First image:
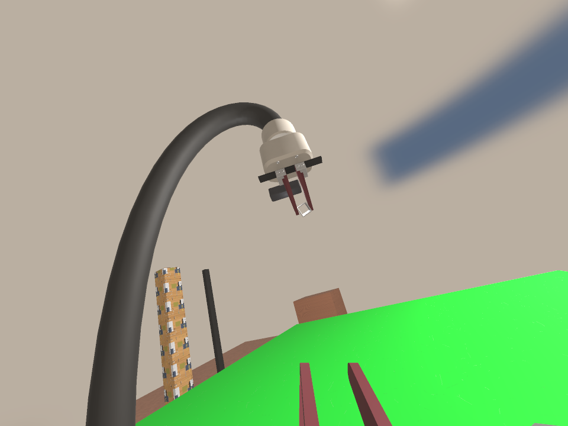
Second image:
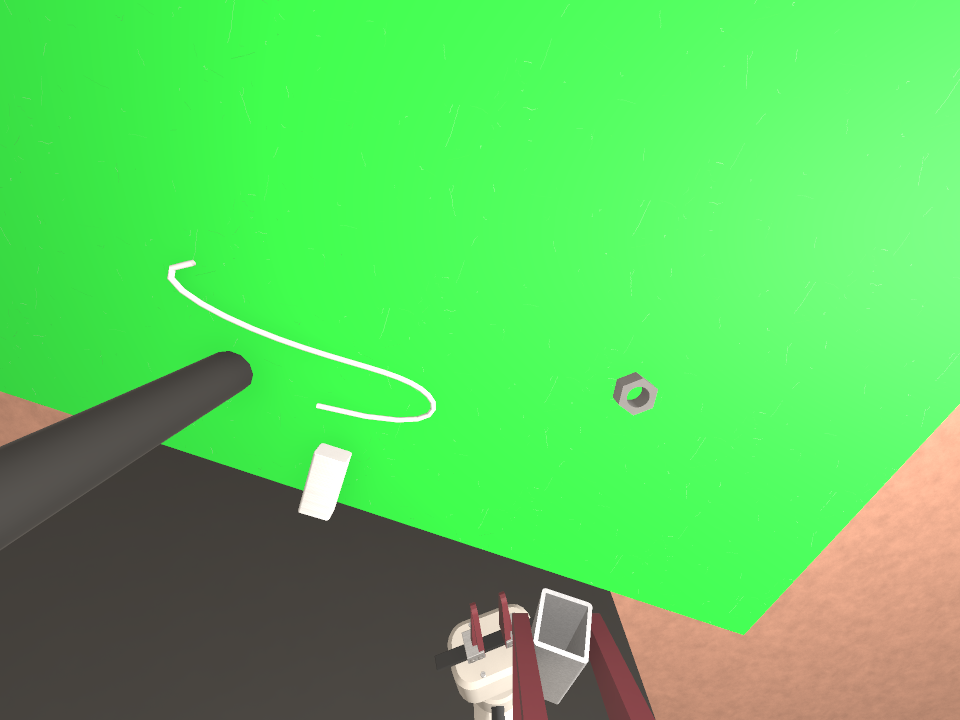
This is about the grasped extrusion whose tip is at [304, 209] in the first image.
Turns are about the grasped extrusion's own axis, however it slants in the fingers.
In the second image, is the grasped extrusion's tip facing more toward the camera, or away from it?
Away
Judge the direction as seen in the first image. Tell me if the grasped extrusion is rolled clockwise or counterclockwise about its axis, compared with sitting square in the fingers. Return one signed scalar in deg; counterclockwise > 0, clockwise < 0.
17
